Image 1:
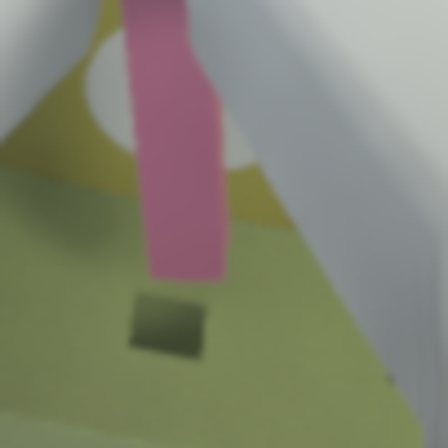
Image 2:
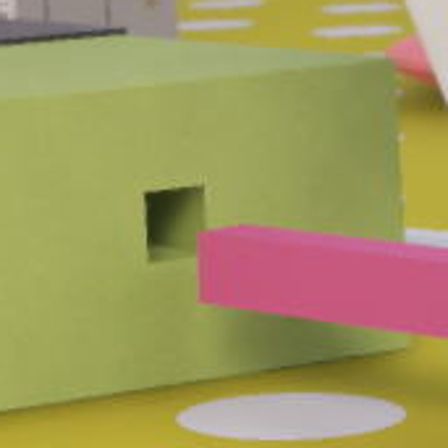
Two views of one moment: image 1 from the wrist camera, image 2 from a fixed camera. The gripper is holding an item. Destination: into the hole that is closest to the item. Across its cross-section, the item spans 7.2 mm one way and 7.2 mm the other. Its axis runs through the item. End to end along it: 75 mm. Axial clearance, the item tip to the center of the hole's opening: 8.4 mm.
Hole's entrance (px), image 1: (168, 325)
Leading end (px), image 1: (190, 254)
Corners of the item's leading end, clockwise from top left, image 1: (157, 226), (228, 229), (224, 282), (150, 279)
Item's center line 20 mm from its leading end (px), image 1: (178, 109)
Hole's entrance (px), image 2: (176, 223)
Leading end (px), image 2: (221, 262)
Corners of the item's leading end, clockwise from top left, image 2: (197, 231), (242, 223), (244, 293), (199, 302)
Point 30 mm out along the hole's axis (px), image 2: (345, 254)
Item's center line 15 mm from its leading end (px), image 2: (337, 278)
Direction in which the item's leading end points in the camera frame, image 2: [-0.67, 0.01, 0.74]
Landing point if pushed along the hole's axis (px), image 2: (176, 253)
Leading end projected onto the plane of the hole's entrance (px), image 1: (171, 302)
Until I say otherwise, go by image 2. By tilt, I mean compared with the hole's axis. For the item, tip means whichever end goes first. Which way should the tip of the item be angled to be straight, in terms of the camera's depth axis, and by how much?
Away from the camera, 15.9°
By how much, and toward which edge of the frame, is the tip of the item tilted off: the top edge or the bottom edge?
2.7° toward the bottom edge
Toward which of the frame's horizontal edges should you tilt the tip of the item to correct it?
Toward the top edge
